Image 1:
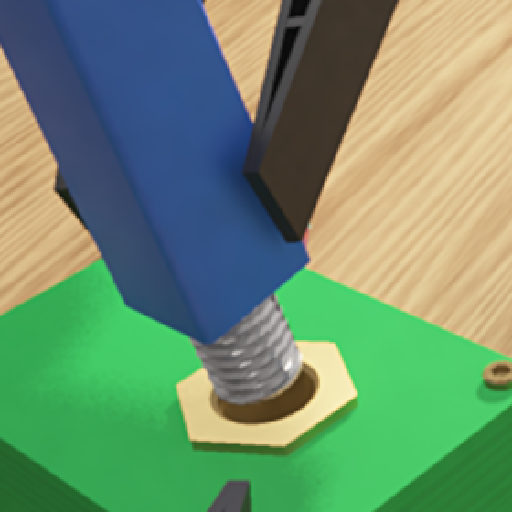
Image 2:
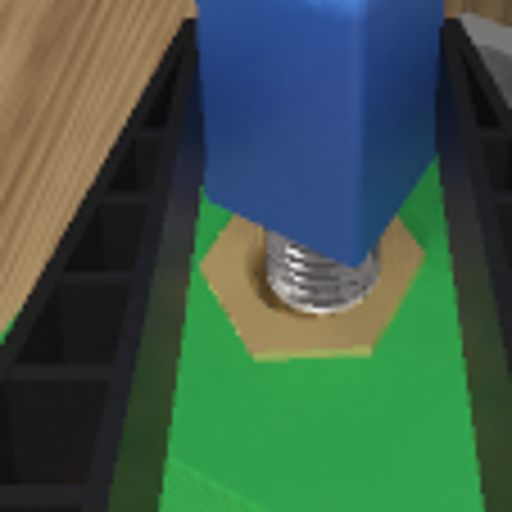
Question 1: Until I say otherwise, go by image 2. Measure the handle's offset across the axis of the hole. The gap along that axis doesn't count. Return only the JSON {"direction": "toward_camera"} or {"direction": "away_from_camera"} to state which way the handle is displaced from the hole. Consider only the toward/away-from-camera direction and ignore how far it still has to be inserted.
{"direction": "toward_camera"}

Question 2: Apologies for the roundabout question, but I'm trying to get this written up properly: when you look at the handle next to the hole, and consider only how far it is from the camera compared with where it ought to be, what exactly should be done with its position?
Move it farther from the camera

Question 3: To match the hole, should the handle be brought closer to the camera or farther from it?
Farther

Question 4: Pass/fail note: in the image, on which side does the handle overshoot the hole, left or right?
Right

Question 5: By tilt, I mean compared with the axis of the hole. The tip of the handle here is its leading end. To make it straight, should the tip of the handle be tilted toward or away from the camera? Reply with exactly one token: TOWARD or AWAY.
AWAY

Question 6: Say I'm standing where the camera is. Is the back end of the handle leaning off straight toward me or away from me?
Away

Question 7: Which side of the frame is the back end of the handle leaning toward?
Right

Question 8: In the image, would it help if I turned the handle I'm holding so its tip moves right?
Yes

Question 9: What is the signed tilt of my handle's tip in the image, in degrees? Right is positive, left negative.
-7.1°
